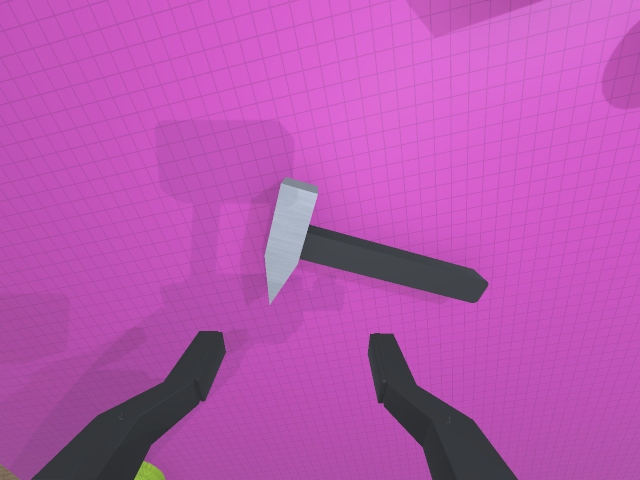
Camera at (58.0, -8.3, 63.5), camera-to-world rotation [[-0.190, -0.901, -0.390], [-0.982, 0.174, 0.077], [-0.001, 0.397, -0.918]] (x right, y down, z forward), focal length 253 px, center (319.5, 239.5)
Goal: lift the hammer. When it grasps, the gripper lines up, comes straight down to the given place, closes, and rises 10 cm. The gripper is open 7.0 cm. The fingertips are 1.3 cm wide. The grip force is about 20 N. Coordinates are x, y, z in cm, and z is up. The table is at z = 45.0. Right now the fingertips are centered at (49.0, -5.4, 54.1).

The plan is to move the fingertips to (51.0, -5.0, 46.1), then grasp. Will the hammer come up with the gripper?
No
